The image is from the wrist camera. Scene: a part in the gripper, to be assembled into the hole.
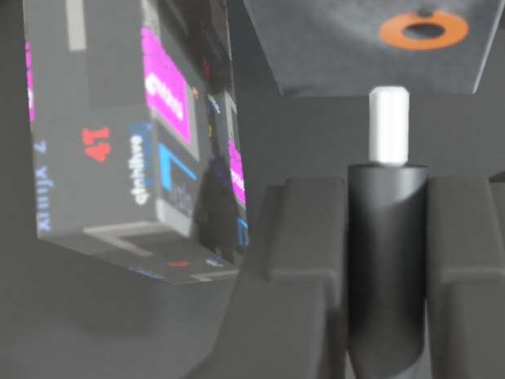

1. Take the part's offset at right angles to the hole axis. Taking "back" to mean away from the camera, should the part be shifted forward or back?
forward
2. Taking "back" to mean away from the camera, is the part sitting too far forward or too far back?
too far back
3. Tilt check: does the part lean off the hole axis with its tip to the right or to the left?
Right
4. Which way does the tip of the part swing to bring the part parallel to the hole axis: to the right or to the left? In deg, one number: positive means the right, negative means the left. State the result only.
-2
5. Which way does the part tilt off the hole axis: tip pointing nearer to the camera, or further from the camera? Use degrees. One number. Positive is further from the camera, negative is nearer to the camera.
-17
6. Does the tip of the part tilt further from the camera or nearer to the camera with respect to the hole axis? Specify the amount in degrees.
Nearer, 17 deg
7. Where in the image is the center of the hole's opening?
[423, 31]
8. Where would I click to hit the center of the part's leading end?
[389, 87]
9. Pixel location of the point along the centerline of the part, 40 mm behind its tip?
[385, 359]
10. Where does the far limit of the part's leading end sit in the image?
[389, 88]
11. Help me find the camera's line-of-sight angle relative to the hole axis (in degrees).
67 deg
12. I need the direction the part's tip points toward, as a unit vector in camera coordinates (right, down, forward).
[0.01, -0.98, -0.18]
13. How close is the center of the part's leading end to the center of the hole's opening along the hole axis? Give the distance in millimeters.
3.7 mm
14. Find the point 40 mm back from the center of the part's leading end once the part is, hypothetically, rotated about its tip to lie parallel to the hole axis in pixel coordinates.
[392, 373]
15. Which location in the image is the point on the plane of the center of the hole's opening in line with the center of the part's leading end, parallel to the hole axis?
[389, 62]
